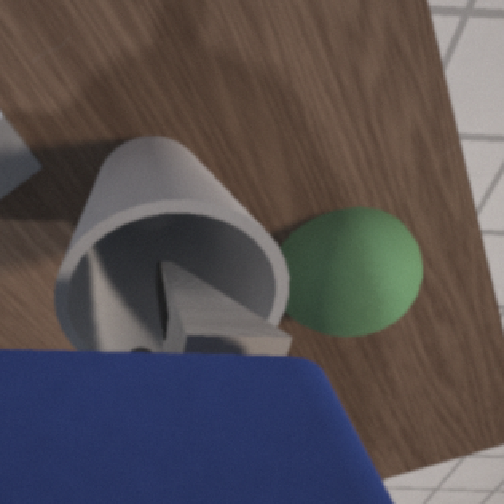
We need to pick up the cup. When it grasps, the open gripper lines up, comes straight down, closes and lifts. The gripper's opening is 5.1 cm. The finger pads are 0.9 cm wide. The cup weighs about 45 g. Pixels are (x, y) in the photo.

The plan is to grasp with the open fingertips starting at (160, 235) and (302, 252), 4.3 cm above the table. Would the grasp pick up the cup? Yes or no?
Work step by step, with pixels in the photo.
Way in: clear.
The fingers overlap it by 3.5 cm from their tips.
Width at the pads: 0.7 cm
Once gripped, the pads press on it head-on.
Weight: about 45 g
Center of mass: (157, 230), 2.8 cm horizontally from the middle of where it's gripped
The pads can hold that.
Answer: Yes
